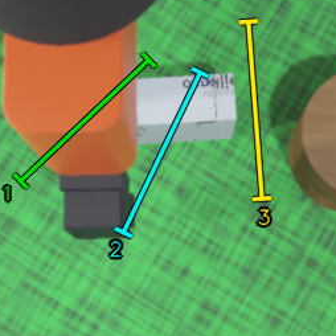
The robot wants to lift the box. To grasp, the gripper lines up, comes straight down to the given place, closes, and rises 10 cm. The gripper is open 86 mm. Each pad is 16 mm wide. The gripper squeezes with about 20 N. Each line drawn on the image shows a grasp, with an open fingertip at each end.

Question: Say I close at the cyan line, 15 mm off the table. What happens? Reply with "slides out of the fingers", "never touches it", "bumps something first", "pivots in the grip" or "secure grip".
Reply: secure grip
